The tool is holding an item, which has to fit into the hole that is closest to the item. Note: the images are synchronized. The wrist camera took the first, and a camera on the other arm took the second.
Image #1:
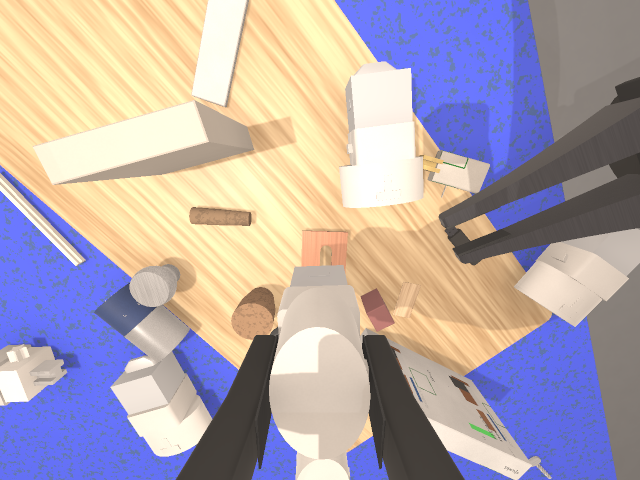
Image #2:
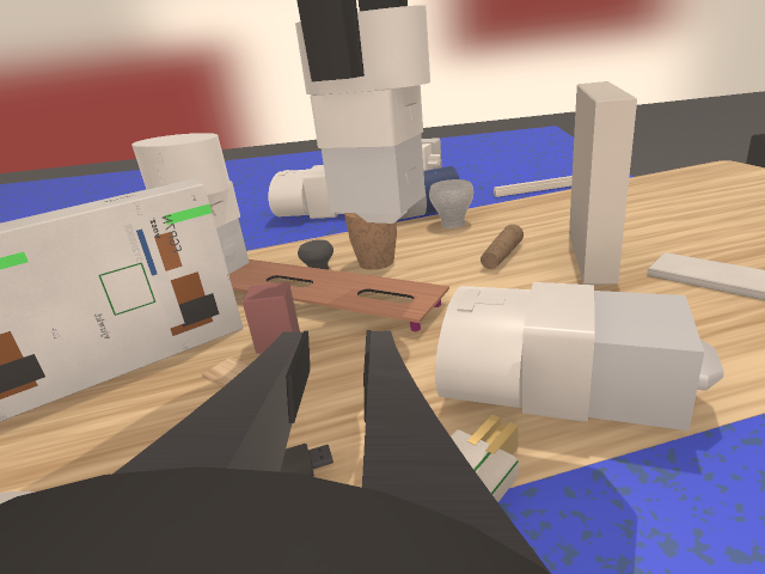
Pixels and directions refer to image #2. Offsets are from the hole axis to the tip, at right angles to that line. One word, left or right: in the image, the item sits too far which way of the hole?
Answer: right
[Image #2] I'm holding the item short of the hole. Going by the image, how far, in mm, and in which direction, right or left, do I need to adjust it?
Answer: 2.5 mm, left
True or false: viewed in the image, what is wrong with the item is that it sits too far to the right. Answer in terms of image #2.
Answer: True
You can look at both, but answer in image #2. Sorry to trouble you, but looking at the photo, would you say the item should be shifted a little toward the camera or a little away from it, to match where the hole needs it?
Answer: toward
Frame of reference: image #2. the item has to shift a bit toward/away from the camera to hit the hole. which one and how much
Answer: toward, 4.6 mm
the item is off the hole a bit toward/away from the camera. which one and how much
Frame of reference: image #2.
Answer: away, 4.6 mm
